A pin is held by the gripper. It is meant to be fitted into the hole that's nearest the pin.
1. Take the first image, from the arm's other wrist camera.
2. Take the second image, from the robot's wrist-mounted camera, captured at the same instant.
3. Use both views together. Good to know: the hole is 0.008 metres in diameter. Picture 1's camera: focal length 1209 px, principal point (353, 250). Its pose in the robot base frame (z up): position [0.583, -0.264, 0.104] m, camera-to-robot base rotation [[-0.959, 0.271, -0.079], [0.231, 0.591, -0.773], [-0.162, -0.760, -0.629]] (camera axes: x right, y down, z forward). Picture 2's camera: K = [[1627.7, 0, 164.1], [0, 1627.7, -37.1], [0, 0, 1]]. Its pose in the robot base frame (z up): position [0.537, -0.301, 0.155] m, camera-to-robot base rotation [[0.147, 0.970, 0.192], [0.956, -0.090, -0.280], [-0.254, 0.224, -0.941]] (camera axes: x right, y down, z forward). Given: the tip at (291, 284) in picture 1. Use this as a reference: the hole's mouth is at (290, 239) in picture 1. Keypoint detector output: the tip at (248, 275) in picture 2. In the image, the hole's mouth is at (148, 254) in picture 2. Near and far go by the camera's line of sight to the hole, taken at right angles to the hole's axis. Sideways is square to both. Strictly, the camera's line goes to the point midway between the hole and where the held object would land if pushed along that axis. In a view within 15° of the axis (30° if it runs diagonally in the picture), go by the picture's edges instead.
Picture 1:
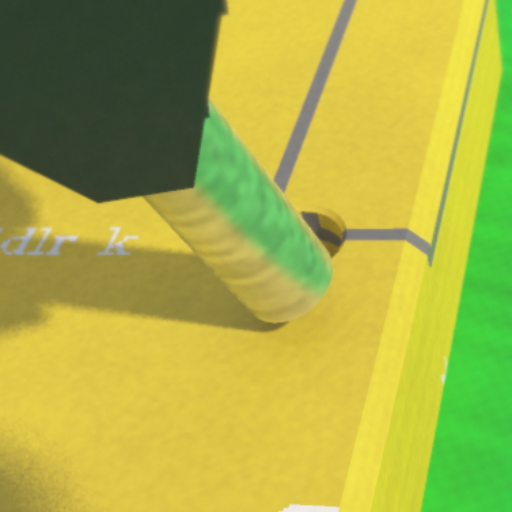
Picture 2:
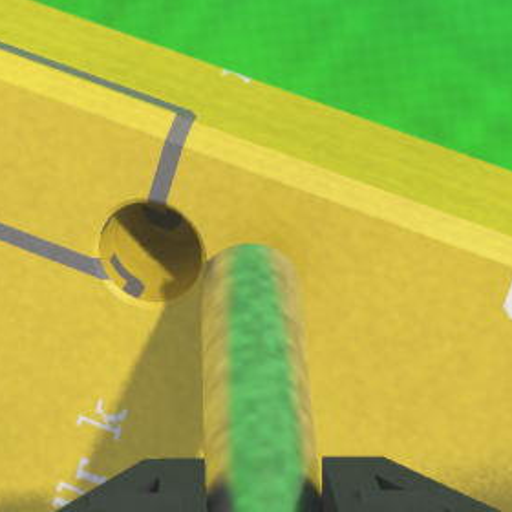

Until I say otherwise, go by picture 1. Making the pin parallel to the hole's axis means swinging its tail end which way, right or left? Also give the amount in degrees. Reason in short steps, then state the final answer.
Tip at (291, 284)
10 mm back along its center line: (226, 208)
If it were straight, that would be at (262, 171)
The difference has a component of 42.9 px left
At about 15.42 px/mm, that's 42.9 / 15.42 = 2.8 mm
Its tail end leans asin(2.8 / 10) = 16° that way, so its tip points right
Answer: 16 degrees right
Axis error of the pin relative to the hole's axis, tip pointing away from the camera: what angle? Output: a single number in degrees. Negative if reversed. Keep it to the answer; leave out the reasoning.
13
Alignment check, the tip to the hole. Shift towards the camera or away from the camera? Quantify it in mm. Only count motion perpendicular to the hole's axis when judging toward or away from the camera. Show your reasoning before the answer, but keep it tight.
Picture 1: tip at (291, 284), hole at (290, 239)
Picture 2: tip at (248, 275), hole at (148, 254)
Let g be the gap along the axis, d the offset away from picture 1's camera, and s the offset to the right in picture 1
s ≈ -0.7 mm
In picture 1 it looks -3.1 mm out along the axis: 0.79 g + 0.61 d = -3.1
In picture 2 it looks 6.7 mm across the axis (right is positive): -0.79 d - 0.62 s = 6.7
Solving: g = 2.2 mm, d = -7.9 mm
Answer: 7.9 mm away
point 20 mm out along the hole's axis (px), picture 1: (232, 10)
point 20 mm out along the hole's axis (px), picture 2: (64, 380)
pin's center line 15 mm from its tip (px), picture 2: (258, 427)
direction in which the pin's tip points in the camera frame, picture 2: [0.00, -0.47, 0.88]
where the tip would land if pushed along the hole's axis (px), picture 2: (255, 263)
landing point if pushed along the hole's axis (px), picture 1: (297, 307)
